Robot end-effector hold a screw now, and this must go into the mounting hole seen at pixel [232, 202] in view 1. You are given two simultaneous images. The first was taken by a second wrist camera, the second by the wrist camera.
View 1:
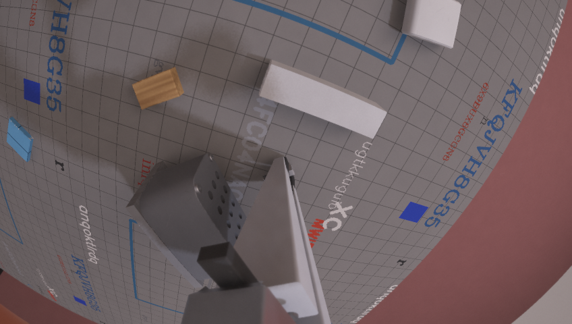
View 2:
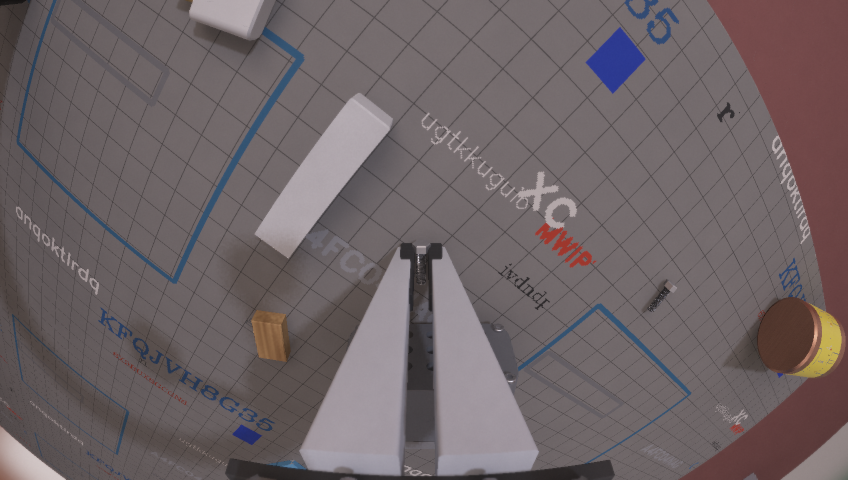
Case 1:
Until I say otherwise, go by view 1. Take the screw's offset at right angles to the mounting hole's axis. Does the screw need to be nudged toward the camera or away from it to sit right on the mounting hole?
Toward it

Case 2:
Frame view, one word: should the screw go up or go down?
down

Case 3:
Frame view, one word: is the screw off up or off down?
up

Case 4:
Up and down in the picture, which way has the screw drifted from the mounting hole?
Up
